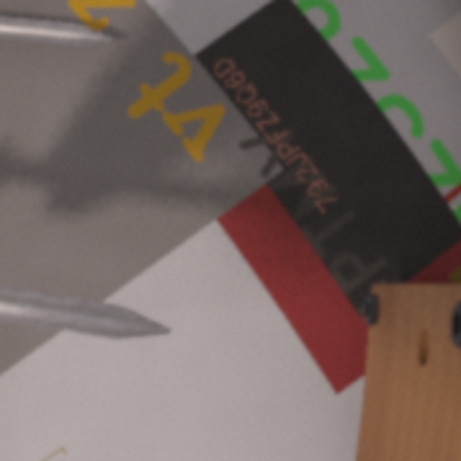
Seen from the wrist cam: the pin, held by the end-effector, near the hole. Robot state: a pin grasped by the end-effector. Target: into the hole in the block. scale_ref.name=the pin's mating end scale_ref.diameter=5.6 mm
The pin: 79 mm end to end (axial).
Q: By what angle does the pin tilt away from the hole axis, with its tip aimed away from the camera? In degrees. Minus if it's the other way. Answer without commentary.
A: 0
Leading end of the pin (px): (170, 331)
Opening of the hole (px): (423, 348)
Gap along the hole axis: 42 mm
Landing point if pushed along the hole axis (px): (423, 348)
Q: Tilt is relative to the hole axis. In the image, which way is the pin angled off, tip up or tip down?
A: Tip down
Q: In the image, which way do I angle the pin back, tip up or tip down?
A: Tip up
